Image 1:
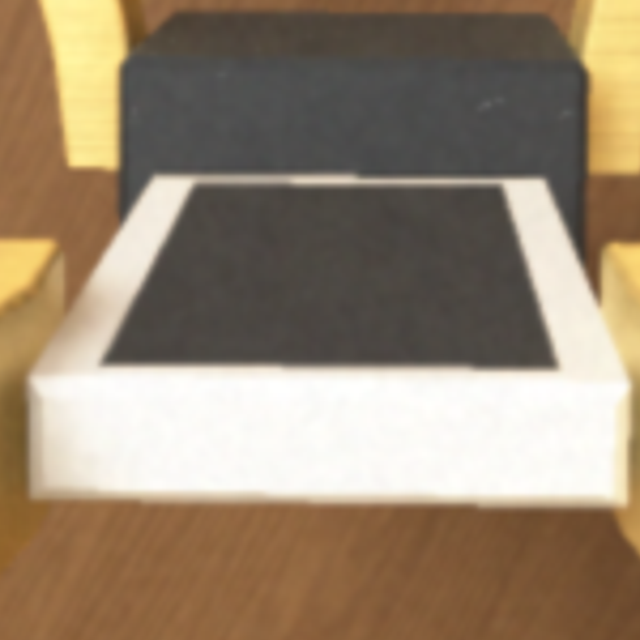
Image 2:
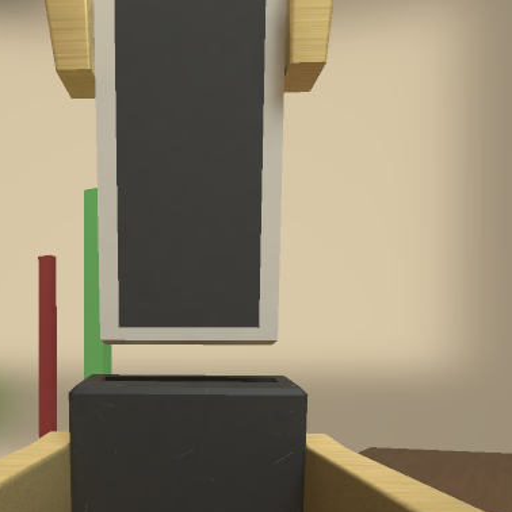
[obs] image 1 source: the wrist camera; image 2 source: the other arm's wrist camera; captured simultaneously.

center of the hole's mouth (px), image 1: [348, 217]
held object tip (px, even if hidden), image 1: [348, 216]
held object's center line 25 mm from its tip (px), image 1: [344, 258]
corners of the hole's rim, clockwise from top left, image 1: [158, 172], [539, 176], [537, 262], [159, 258]
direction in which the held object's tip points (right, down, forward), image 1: [0.02, -0.16, 0.99]
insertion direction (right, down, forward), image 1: [0.03, -0.16, 0.99]
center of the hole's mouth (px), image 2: [189, 379]
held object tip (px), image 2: [188, 343]
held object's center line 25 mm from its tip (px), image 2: [189, 258]
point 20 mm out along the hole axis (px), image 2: [190, 313]
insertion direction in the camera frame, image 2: [-0.01, 0.99, 0.16]
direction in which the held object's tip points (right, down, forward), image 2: [0.00, 0.99, 0.16]
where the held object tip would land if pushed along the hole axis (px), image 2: [188, 380]
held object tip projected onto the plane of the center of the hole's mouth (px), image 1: [350, 200]

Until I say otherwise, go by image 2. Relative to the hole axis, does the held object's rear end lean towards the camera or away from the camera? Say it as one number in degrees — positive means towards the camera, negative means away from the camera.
0

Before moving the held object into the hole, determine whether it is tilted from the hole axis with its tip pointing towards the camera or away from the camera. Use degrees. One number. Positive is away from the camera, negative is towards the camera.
0

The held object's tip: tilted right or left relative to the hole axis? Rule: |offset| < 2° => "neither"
neither

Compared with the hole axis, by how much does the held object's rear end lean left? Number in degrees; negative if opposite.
0

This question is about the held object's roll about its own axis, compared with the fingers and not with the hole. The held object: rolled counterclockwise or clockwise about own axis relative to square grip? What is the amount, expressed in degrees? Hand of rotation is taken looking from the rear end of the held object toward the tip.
0°

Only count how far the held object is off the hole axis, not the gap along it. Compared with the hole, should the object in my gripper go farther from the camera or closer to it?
It should go farther from the camera.

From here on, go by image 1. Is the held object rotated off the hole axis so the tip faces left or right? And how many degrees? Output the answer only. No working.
0°
